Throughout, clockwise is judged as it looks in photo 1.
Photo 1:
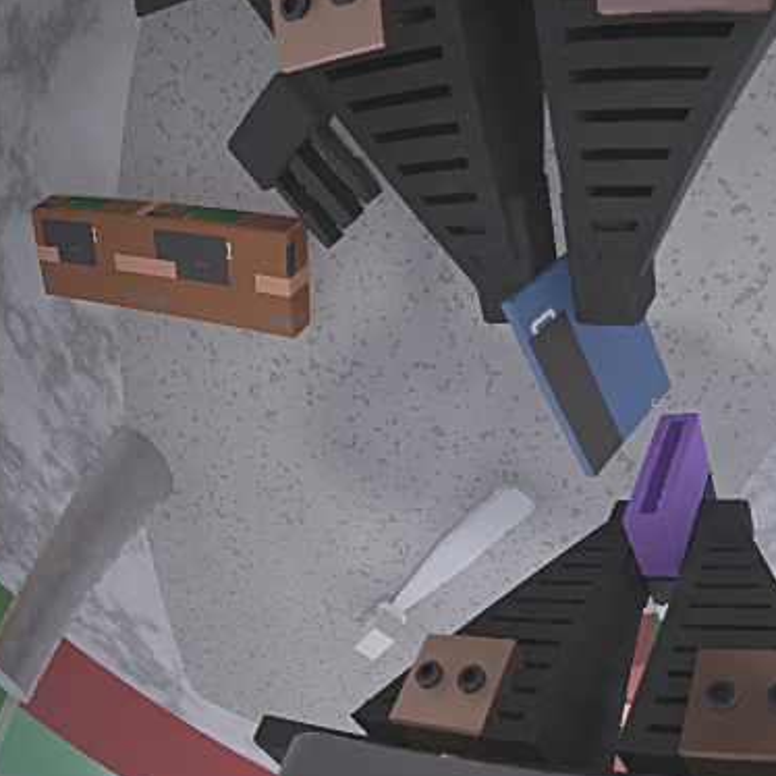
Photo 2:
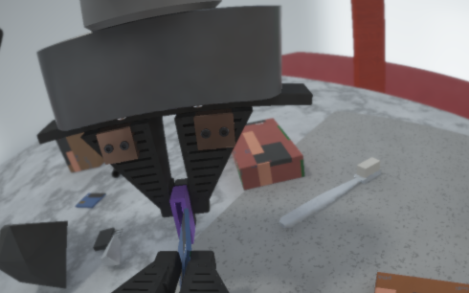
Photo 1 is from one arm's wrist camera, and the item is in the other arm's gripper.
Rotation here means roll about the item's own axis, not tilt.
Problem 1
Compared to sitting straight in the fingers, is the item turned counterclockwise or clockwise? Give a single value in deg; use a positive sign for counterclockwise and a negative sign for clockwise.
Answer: -19

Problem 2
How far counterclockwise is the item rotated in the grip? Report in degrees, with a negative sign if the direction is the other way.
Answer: -19

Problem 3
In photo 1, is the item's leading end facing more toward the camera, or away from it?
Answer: away
